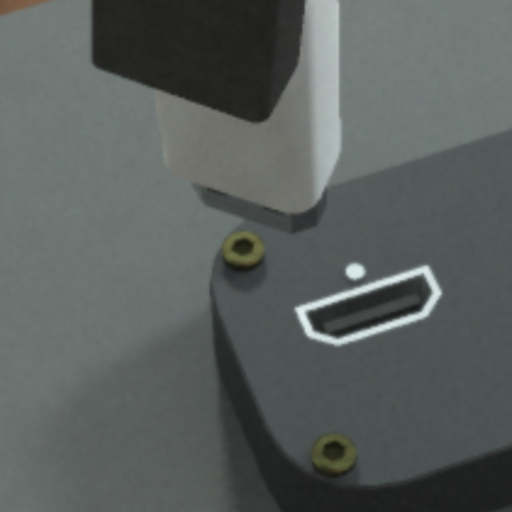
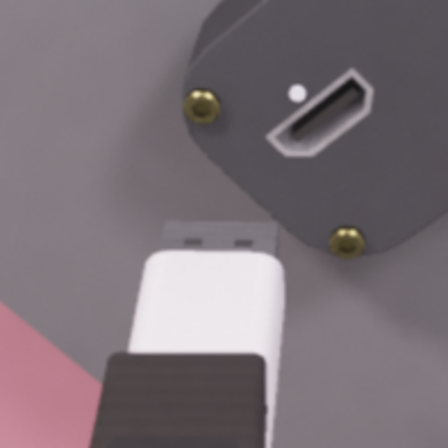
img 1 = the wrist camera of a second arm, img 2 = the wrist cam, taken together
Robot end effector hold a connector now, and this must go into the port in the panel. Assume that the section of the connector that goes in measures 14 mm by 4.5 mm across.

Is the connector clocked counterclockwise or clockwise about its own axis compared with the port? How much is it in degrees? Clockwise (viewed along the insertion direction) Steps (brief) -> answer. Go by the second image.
Across its tip, its midline runs from [166, 233] to [278, 235]
Matched to the port, that would run from [183, 262] to [262, 205]
So it's rolled about 43° clockwise
Answer: clockwise, 43 degrees
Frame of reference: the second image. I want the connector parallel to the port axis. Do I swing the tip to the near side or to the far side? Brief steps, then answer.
If it were straight, the connector would be seen about 34° from end-on
It's seen about 40° from end-on
Its back end leans 40 - 34 = 6° to the far side, so its tip points to the near side
Answer: far side
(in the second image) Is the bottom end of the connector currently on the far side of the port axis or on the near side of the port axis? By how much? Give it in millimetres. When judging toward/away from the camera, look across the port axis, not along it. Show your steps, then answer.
The second image: tip at [222, 234], port at [324, 118]
The first image: tip at [255, 202], port at [371, 309]
Let g be the gap along the axis, d the offset away from the second image's camera, and s the offset to the right in the second image
s ≈ -10.2 mm
In the second image it looks 16.0 mm out along the axis: 0.5 g + 0.87 d + 0.04 s = 16.0
In the first image it looks 10.5 mm out along the axis: 0.56 g - 0.72 d - 0.4 s = 10.5
Solving: g = 20.5 mm, d = 7.1 mm
Answer: far side, 7.1 mm
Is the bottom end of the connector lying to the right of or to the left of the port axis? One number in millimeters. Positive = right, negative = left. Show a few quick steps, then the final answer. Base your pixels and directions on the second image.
Tip at [222, 234], port at [324, 118]
Gap along the axis ≈ 20.7 mm
Pushed straight in, it lands at [241, 150]
Its miss has a component of 76.3 px left
Scale that way ≈ 7.49 px/mm
Offset = 76.3 / 7.49 = 10.2 mm
Answer: -10.2
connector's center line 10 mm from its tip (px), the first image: [251, 150]
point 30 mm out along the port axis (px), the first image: [379, 138]
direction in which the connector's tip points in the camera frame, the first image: [0.08, 0.36, 0.93]
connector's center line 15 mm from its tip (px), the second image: [210, 315]
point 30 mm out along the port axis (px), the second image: [306, 243]
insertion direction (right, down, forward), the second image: [0.06, -0.57, 0.82]
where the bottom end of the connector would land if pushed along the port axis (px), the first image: [259, 315]
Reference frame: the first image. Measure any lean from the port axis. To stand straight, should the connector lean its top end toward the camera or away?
away
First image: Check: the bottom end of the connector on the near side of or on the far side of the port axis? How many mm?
near side, 0.8 mm
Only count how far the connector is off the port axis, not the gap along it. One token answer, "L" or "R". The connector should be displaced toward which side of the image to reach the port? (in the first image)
R
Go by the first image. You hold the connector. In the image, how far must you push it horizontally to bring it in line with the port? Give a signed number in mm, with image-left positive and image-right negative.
-12.4 mm
